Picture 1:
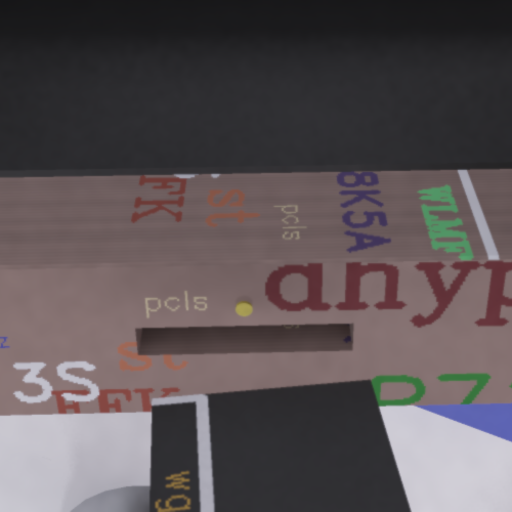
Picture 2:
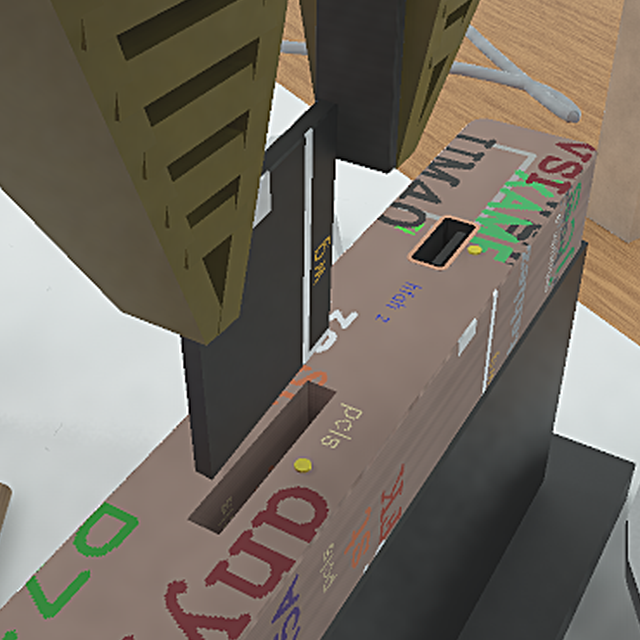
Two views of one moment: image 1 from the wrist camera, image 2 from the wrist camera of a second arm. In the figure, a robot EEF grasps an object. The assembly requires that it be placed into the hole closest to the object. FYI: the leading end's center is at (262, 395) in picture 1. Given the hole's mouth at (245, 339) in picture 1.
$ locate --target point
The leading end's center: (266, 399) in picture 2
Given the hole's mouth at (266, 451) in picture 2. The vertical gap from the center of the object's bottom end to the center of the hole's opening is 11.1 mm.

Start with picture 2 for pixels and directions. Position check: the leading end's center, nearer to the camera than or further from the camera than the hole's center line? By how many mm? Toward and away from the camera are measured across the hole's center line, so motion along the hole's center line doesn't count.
nearer, 2.8 mm
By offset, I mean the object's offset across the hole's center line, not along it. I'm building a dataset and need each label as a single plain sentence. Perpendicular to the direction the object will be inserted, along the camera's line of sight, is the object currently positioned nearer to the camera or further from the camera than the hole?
It is positioned nearer to the camera.
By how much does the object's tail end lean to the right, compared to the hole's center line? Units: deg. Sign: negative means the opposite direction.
1.1
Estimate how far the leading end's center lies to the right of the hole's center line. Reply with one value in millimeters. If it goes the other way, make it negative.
0.3
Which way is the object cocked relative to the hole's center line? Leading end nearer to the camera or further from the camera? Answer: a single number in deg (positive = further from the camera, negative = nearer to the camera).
7.2
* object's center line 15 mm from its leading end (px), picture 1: (277, 499)
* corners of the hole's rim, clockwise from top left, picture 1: (134, 328), (353, 323), (352, 350), (138, 355)
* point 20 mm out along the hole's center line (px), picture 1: (242, 472)
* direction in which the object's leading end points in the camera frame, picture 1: [-0.12, -0.41, 0.90]
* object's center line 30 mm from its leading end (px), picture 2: (260, 184)
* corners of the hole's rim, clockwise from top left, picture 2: (307, 380), (337, 391), (219, 534), (186, 519)
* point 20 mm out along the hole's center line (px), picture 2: (259, 320)
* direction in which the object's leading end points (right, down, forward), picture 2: [-0.02, 0.70, 0.72]
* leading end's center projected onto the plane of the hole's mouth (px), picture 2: (270, 468)
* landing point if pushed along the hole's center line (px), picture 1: (262, 327)
